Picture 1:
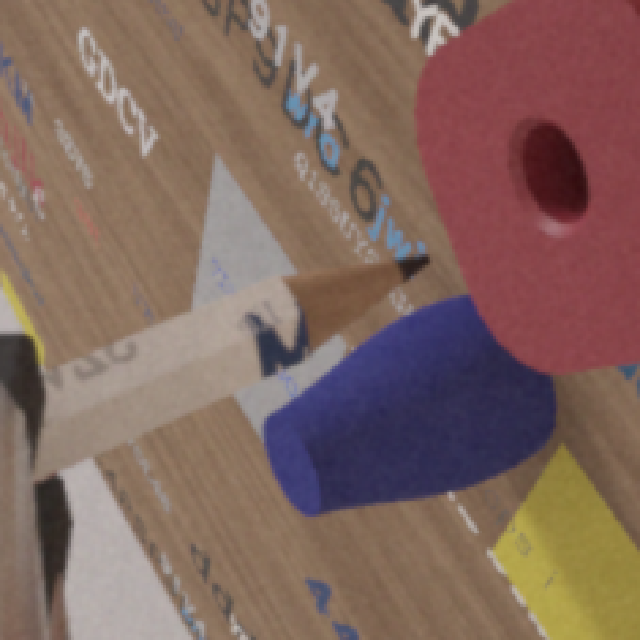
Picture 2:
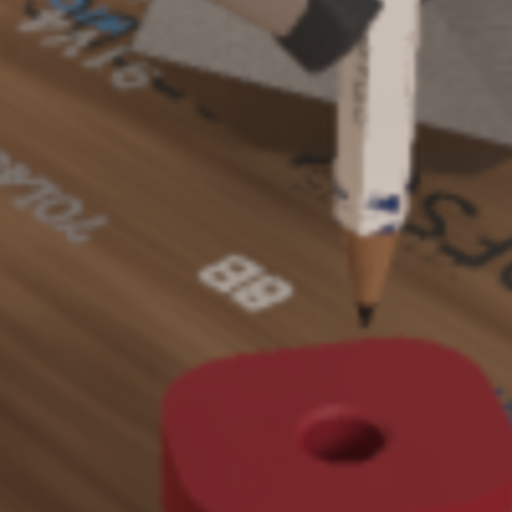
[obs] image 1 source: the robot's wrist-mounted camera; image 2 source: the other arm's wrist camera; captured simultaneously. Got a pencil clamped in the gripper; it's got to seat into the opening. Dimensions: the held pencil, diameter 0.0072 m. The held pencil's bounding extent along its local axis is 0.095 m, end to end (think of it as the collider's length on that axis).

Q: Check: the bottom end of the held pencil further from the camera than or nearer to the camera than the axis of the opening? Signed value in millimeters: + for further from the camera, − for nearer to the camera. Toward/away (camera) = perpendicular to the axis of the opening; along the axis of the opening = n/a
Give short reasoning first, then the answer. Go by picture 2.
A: Picture 2: leading end at [365, 325], opening at [343, 434]
Picture 1: leading end at [428, 258], opening at [547, 177]
Let g be the gap along the axis, d the offset away from picture 2's camera, and s the offset to the right in picture 2
s ≈ 1.8 mm
In picture 2 it looks 10.7 mm out along the axis: 0.79 g + 0.61 d = 10.7
In picture 1 it looks 2.8 mm across the axis (down is positive): 0.97 d - 0.24 s = 2.8
Solving: g = 11.0 mm, d = 3.3 mm
Final answer: 3.3

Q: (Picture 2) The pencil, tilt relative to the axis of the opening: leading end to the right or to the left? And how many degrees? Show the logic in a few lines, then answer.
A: Leading end at [365, 325]
30 mm back along its center line: [378, 53]
If it were straight, that would be at [374, 59]
The difference has a component of 4.2 px to the right
At about 10.8 px/mm, that's 4.2 / 10.8 = 0.4 mm
Its rear end leans asin(0.4 / 30) = 1° that way, so its leading end points to the left
Final answer: 1° left

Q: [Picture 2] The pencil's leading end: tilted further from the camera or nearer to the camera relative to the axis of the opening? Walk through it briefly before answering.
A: If it were straight, the pencil would be seen about 55° from end-on
It's seen about 57° from end-on
Its rear end leans 57 - 55 = 2° further from the camera, so its leading end points nearer to the camera
Final answer: nearer
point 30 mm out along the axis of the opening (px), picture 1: [199, 301]
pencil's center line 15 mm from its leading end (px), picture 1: [254, 333]
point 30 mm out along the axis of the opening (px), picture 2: [351, 178]
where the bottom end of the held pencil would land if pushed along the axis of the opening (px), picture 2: [362, 414]
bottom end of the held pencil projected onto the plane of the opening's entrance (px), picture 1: [540, 217]
